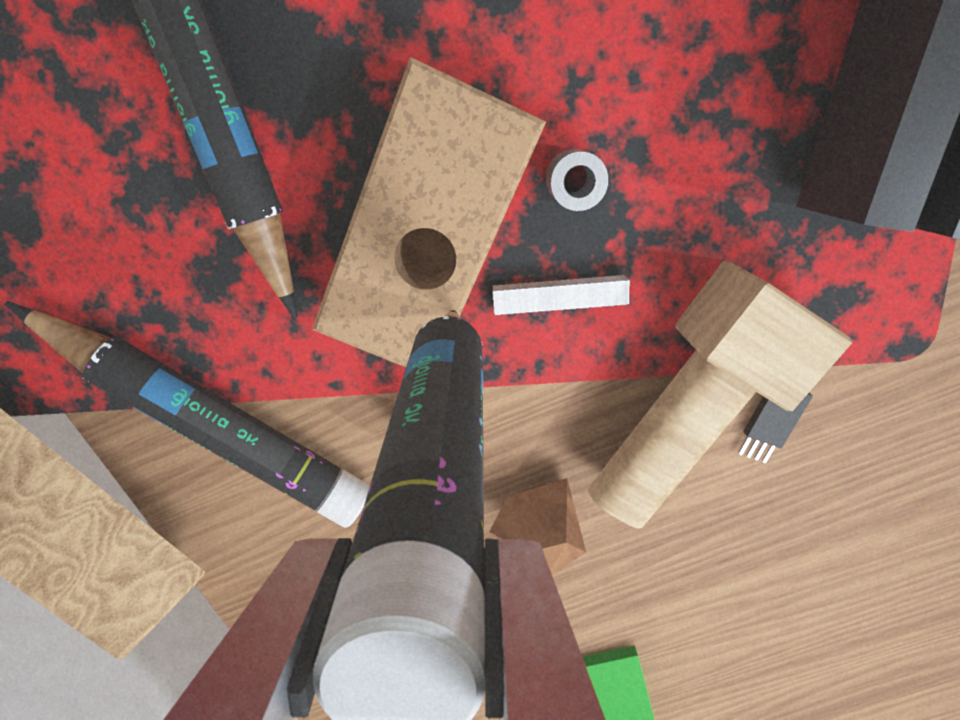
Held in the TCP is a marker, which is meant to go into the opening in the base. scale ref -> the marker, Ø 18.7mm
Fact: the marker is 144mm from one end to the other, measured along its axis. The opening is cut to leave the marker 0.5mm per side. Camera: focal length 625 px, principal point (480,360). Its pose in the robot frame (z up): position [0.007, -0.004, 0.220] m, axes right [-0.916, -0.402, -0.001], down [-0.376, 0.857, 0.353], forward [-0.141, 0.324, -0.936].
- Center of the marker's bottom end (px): (453,312)
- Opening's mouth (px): (425,259)
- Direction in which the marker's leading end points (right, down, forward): [0.00, -0.35, 0.94]
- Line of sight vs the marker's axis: 17°
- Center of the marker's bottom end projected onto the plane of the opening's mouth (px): (453,311)
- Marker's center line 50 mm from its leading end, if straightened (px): (445,369)
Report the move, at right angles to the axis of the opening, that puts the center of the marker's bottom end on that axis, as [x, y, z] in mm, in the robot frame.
[14.7, -12.2, 0.0]
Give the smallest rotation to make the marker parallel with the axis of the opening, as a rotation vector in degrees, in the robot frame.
[0, 0, 0]
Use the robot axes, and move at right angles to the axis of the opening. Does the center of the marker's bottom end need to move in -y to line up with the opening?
Yes
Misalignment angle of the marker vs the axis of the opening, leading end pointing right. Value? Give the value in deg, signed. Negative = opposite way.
0
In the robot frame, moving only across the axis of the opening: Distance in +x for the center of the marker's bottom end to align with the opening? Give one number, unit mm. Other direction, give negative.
+15
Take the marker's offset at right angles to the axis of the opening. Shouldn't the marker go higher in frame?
Yes
